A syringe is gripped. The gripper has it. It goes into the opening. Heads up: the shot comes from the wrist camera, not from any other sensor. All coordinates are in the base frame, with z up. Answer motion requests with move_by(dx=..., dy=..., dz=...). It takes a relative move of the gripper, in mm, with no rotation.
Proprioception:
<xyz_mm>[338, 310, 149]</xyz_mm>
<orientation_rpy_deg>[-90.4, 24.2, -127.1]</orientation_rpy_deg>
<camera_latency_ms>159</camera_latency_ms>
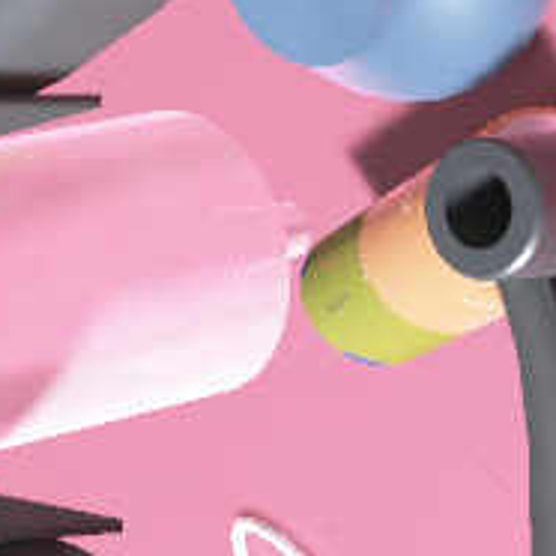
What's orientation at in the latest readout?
[-90.4, 24.2, -127.1]

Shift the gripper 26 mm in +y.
move_by(dx=0, dy=26, dz=0)
